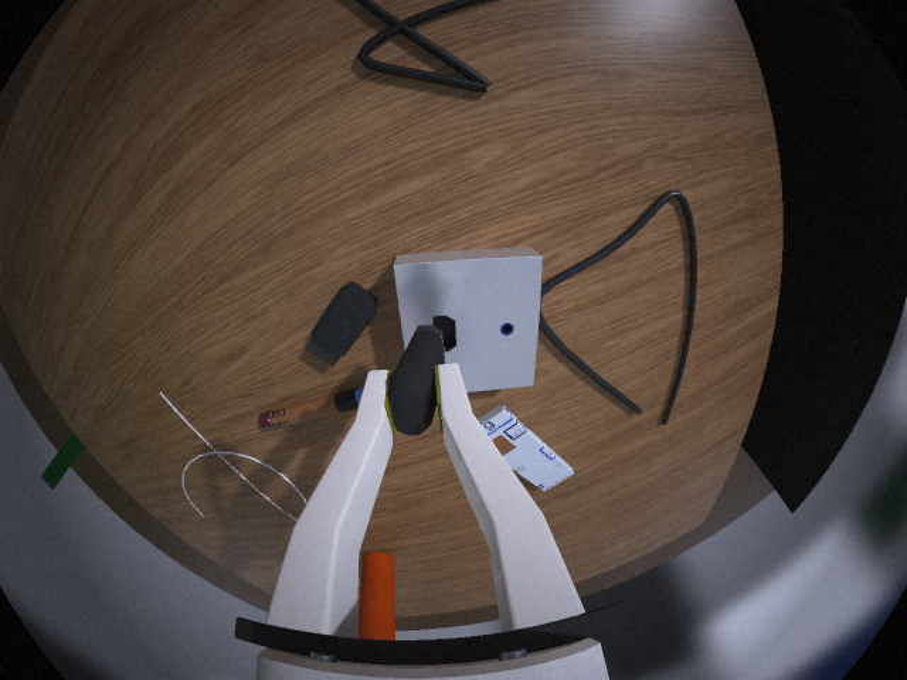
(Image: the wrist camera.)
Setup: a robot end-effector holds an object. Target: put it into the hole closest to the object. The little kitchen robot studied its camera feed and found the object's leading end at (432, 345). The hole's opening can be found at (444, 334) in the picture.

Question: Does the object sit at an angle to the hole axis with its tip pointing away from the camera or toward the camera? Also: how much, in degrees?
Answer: Away, 2°
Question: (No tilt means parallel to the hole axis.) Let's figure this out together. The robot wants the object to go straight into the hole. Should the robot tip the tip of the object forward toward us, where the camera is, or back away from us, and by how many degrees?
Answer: Forward toward us, 2 degrees.
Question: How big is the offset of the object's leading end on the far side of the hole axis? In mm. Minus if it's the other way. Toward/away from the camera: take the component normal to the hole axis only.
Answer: -5.3
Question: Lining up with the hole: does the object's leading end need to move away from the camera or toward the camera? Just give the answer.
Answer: Away
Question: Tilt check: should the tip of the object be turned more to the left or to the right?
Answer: left
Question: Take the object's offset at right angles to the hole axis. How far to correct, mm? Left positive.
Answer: -6.5 mm
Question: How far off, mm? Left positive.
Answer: 6.5 mm
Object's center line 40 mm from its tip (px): (413, 397)
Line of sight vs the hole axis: 28°
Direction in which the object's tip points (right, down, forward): [0.11, -0.44, 0.89]
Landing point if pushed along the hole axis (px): (431, 325)
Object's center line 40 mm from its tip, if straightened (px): (433, 401)
